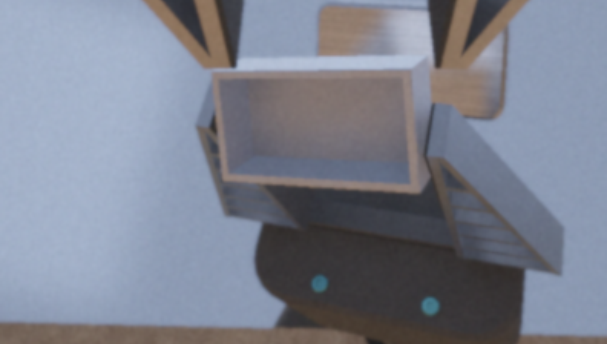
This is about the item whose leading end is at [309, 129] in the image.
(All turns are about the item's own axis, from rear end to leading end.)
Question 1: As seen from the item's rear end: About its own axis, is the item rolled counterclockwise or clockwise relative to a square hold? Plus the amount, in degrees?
clockwise, 6 degrees
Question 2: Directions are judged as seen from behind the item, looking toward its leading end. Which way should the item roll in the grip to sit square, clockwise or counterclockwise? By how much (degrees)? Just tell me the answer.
counterclockwise, 6 degrees
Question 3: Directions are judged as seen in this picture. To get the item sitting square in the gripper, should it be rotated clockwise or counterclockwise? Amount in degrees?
clockwise, 6 degrees
